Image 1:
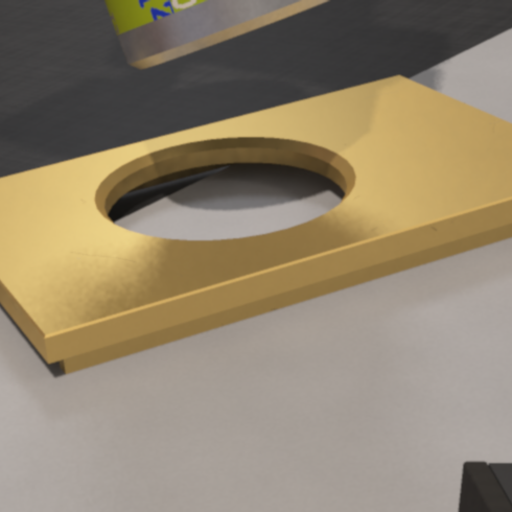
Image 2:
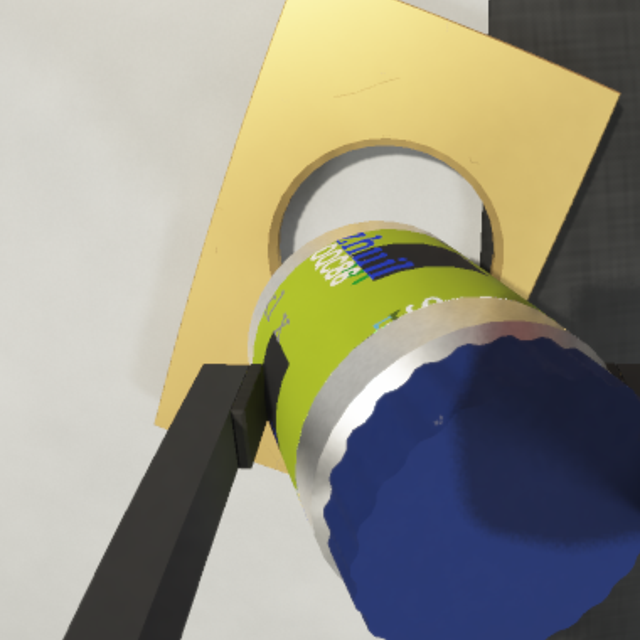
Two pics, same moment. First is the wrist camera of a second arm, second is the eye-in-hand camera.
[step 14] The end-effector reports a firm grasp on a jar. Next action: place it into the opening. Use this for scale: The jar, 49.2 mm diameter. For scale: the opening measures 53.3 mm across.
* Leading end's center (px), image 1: (240, 31)
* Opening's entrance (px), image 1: (223, 184)
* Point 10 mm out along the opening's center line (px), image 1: (220, 141)
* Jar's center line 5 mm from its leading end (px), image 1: (233, 8)
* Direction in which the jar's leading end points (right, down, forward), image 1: [0.35, 0.92, 0.18]
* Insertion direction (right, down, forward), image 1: [0.12, 0.88, 0.46]
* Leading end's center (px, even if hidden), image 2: (366, 336)
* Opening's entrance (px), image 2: (385, 256)
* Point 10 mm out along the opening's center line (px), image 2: (383, 269)
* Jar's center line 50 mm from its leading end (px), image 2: (469, 467)
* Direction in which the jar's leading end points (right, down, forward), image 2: [-0.36, -0.32, 0.88]
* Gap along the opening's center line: 32.9 mm
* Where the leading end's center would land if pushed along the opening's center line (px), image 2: (374, 281)
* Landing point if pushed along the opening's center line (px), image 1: (251, 176)
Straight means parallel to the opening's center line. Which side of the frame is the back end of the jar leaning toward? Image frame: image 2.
Right
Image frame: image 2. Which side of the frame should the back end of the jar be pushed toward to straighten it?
Left
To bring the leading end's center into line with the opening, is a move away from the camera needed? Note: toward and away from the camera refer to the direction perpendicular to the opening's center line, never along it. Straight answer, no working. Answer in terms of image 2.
No
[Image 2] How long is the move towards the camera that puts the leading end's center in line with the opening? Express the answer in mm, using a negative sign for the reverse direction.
6.7
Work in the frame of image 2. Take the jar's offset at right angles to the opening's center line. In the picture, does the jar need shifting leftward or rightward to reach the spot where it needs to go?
It needs shifting rightward.
